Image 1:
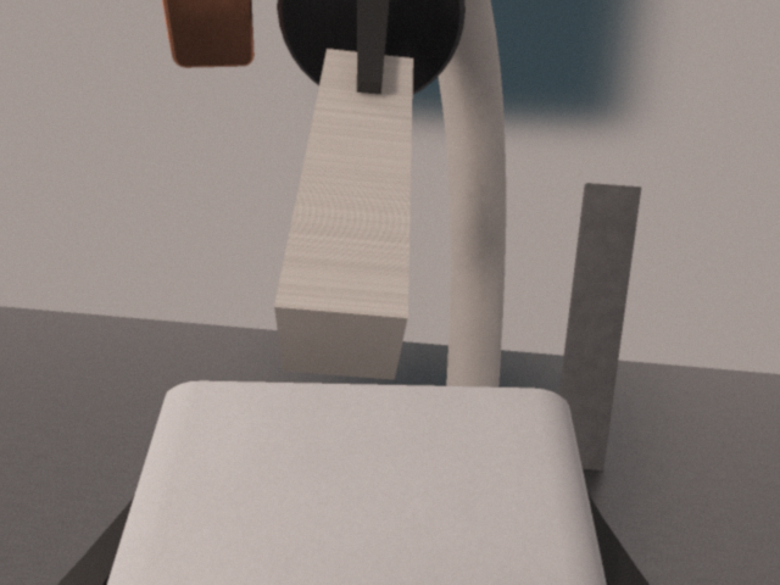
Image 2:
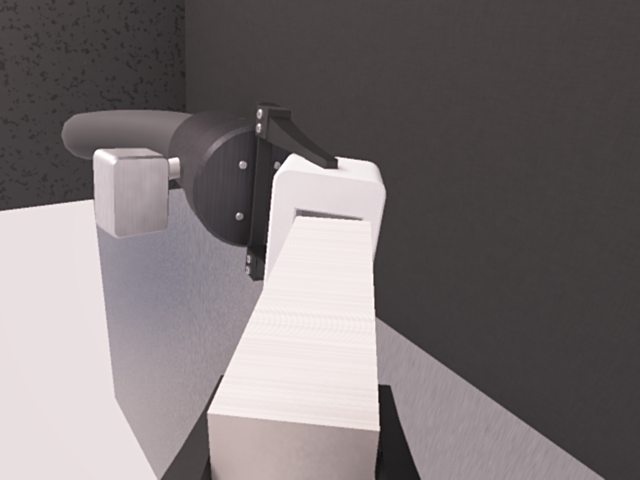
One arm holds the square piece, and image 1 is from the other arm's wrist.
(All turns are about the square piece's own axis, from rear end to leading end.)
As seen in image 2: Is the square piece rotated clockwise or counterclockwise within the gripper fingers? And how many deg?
counterclockwise, 0.1°
